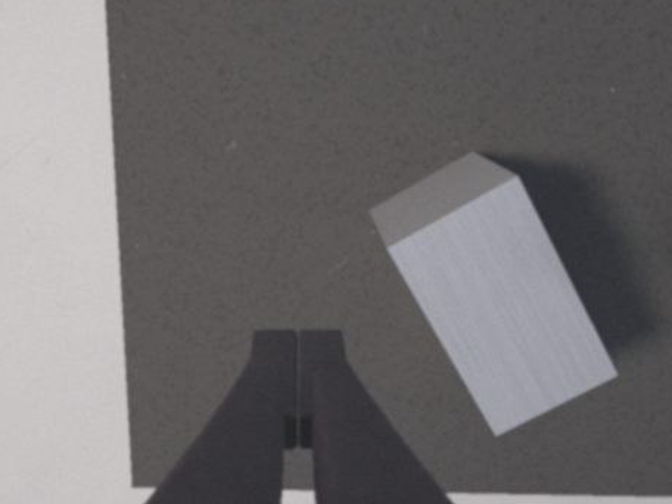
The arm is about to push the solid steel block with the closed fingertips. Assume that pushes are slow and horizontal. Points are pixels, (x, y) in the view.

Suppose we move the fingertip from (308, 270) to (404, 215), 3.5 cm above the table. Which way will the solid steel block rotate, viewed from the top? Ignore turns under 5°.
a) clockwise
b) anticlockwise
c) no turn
a

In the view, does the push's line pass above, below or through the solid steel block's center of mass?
Above it

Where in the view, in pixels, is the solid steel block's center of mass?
(483, 286)

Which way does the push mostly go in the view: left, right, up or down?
right
